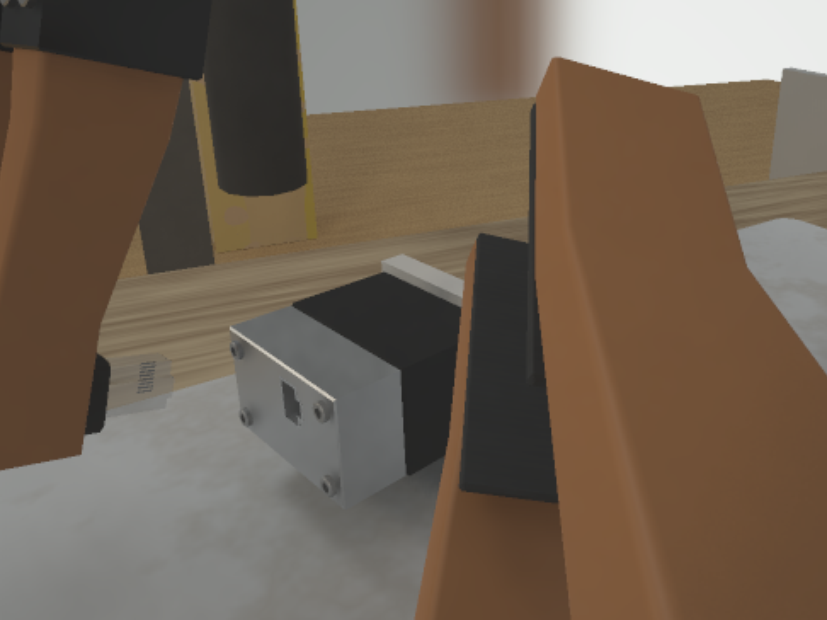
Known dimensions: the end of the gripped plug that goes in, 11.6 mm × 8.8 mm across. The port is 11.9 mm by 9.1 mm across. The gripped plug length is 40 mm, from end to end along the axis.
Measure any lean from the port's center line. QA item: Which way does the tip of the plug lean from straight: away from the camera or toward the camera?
The tip leans 12° away from the camera.
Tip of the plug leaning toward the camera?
No
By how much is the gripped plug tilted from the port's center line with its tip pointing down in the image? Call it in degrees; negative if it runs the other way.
12
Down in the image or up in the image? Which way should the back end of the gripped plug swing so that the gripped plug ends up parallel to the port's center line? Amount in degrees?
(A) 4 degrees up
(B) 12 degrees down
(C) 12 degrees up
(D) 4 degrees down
B
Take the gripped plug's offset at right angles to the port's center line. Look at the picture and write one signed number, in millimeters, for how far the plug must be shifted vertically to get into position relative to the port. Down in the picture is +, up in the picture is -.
+17.6 mm
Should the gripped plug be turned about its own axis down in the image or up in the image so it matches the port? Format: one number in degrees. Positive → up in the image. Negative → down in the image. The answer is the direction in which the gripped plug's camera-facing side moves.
-3
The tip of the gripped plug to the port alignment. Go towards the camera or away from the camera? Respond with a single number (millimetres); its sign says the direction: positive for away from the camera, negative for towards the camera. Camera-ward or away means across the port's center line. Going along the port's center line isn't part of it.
11.7
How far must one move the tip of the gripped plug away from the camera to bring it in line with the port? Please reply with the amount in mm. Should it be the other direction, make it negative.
11.7
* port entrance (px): x=289, y=402
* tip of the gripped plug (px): x=162, y=380
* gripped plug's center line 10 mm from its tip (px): x=118, y=385
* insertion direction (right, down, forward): [0.68, -0.24, 0.69]
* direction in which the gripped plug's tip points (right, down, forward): [0.61, 0.03, 0.79]
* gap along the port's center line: 31.5 mm
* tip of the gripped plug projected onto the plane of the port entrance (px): x=283, y=335
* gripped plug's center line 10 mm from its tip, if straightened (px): x=118, y=396
